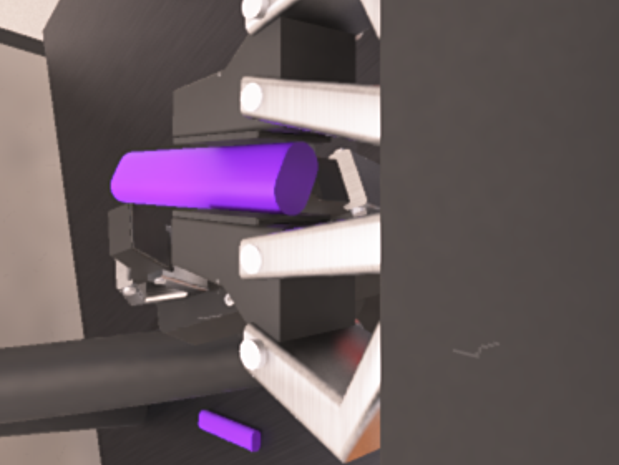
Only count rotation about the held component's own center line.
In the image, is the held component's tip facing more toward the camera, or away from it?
away
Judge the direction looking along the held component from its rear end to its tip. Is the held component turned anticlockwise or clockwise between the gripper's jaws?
clockwise
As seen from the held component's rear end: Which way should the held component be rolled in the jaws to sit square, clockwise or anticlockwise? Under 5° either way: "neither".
anticlockwise
